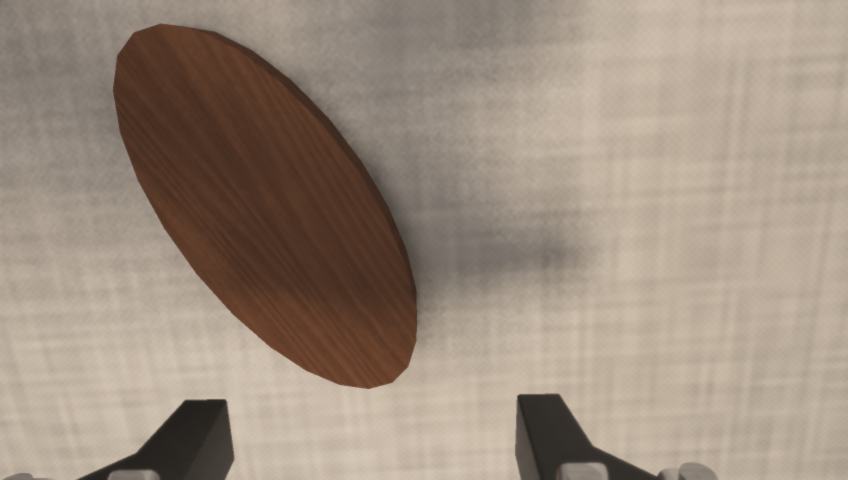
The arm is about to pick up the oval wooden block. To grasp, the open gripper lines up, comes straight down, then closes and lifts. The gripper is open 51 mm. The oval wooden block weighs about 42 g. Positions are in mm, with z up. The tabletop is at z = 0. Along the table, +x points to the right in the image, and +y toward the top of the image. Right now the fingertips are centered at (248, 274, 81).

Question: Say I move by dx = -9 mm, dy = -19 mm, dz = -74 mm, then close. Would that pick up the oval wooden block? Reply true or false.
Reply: false

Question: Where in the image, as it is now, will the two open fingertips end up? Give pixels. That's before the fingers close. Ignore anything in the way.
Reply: (280, 338) and (446, 335)

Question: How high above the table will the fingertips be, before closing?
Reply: 7 mm

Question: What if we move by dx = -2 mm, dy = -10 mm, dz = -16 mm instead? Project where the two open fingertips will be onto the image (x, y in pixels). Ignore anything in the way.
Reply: (251, 425) and (494, 421)

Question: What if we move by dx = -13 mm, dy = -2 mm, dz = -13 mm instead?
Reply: (185, 400) and (439, 396)

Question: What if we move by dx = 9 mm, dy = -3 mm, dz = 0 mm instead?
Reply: (284, 443) and (566, 438)

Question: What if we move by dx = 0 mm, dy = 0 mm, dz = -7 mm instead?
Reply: (241, 409) and (510, 405)

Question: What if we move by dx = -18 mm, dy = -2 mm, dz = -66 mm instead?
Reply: (242, 297) and (419, 294)
